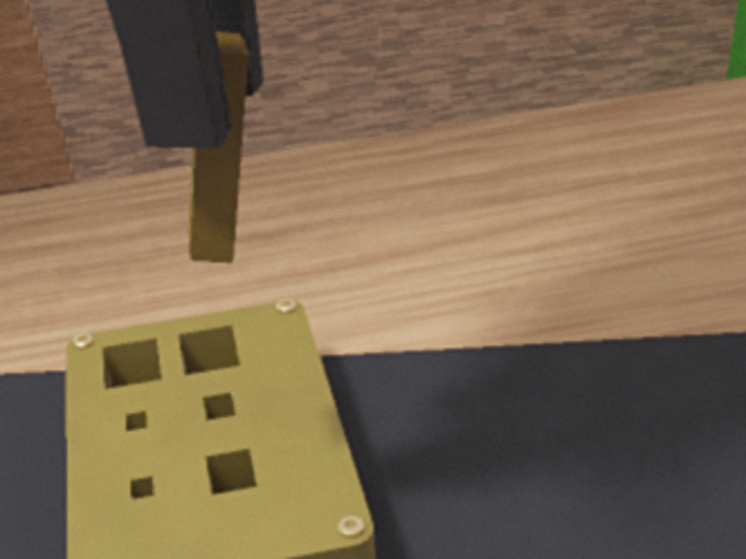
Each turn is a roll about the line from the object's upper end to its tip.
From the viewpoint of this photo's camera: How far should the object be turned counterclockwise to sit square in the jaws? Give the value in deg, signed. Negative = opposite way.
-19
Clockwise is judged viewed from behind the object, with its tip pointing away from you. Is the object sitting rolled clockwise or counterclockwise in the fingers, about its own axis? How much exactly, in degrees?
19° counterclockwise
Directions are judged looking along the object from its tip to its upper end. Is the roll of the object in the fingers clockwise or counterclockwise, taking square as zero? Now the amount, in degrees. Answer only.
19° clockwise
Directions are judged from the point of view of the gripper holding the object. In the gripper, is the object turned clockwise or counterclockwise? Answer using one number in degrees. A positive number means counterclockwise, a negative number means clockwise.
19
